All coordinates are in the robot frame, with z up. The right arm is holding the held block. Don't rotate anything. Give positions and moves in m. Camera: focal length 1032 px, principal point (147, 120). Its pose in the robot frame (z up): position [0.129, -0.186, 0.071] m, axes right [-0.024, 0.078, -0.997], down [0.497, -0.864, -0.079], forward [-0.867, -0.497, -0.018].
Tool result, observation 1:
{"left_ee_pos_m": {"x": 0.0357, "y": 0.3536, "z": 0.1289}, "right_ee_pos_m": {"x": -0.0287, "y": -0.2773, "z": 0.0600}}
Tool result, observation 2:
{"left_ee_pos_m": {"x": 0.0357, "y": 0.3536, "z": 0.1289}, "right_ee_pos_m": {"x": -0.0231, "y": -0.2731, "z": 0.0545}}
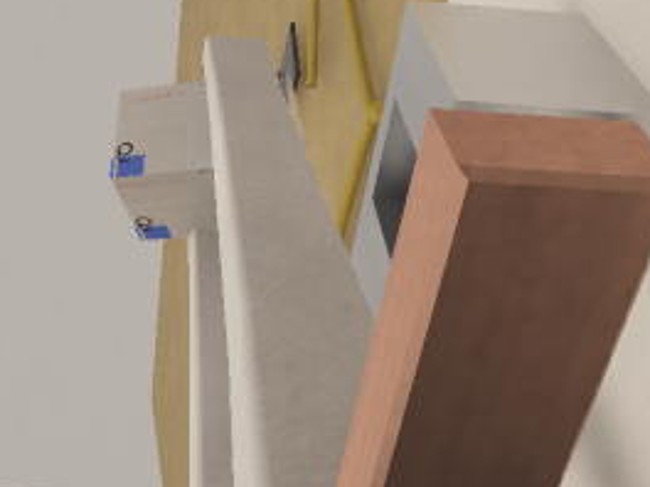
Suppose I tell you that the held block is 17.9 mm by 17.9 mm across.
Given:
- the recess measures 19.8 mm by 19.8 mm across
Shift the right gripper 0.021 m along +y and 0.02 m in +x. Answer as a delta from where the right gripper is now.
{"x": 0.0200, "y": 0.0210, "z": 0.0000}
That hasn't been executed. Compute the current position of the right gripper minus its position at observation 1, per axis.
{"x": 0.0056, "y": 0.0042, "z": -0.0055}
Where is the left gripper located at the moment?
{"x": 0.0357, "y": 0.3536, "z": 0.1289}
